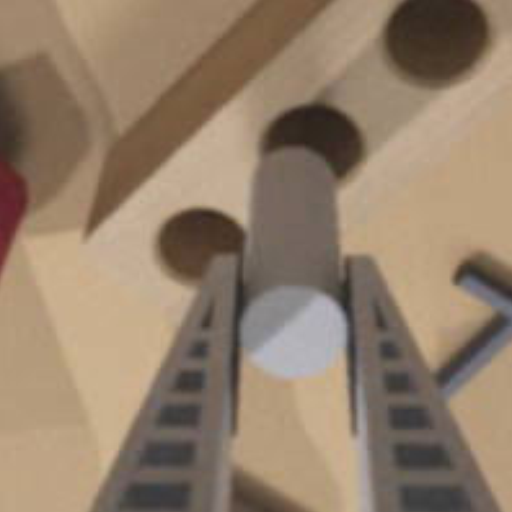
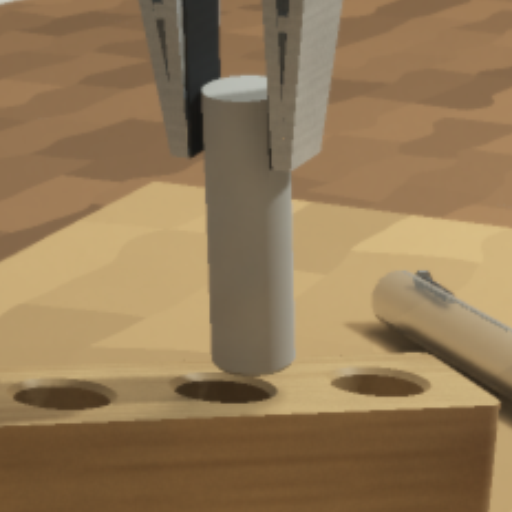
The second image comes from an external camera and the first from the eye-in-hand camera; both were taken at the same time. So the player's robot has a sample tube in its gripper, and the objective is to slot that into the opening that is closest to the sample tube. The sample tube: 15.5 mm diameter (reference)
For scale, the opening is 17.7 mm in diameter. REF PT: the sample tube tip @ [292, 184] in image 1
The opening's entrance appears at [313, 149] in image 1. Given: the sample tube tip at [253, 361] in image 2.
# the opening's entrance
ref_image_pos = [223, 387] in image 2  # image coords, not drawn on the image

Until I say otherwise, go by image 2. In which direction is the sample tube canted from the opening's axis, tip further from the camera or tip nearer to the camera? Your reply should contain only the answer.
Further

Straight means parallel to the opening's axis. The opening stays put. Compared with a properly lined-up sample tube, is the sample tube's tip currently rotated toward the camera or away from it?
The tip is rotated 7° away from the camera.

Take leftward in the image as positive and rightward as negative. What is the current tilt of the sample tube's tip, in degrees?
-5°

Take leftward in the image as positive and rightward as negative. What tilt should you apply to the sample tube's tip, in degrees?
5°

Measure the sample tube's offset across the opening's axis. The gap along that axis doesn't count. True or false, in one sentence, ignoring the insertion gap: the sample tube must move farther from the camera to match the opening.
False, it must not move farther from the camera.

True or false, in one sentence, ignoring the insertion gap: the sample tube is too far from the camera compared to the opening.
True, it is too far from the camera.
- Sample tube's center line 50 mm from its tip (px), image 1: [293, 325]
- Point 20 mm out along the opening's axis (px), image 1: [311, 211]
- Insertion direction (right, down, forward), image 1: [0.07, -0.55, 0.83]
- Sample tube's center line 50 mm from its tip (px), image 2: [245, 100]
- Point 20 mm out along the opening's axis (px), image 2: [230, 281]
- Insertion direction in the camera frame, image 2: [-0.06, 0.95, 0.30]
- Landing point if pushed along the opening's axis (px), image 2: [251, 385]
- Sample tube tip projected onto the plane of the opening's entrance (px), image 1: [293, 171]

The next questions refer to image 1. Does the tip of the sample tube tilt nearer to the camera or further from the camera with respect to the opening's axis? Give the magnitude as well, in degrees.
Further, 9 degrees

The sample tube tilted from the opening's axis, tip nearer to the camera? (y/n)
No

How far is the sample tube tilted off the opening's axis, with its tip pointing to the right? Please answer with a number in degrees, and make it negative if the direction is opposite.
-1
